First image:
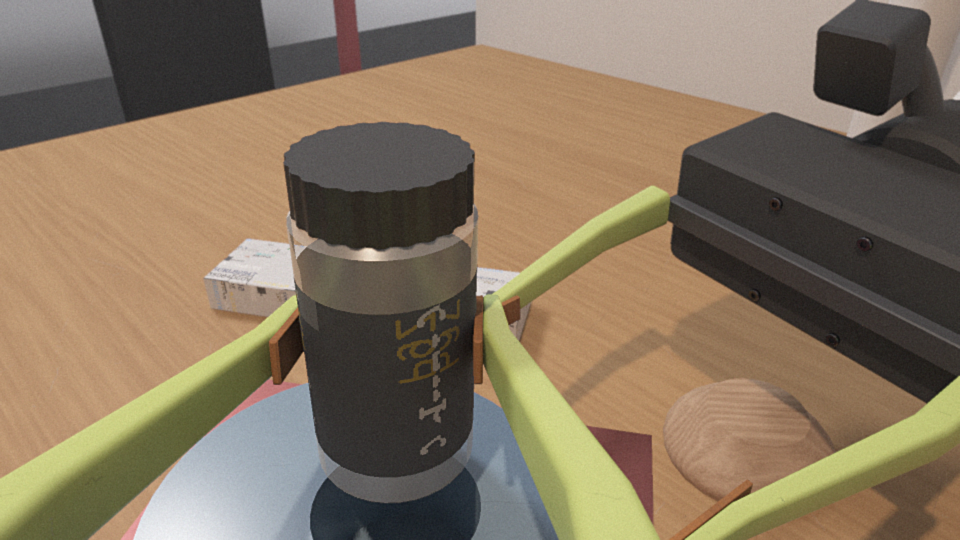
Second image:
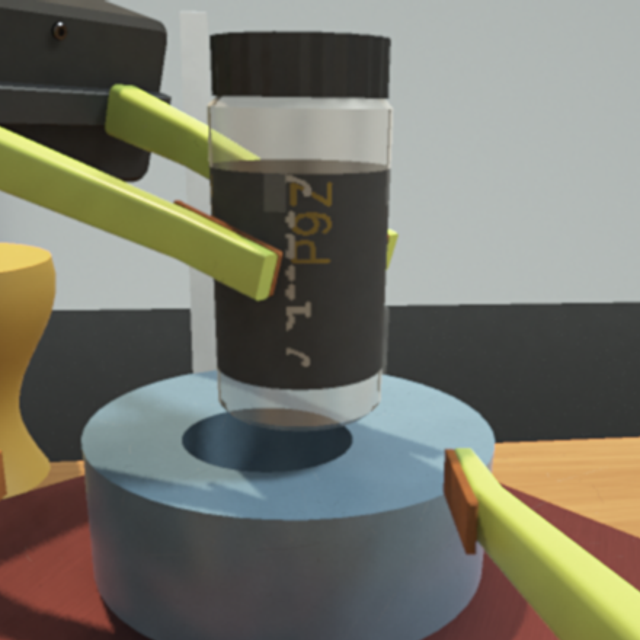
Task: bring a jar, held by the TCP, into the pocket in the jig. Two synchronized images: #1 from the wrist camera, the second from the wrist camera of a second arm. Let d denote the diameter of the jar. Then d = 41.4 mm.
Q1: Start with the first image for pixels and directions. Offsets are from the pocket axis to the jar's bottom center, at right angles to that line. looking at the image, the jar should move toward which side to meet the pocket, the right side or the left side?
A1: the left side
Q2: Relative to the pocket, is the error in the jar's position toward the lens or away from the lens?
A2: Away from the lens
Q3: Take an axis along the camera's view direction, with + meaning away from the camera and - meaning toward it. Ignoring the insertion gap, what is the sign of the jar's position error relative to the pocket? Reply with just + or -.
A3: +
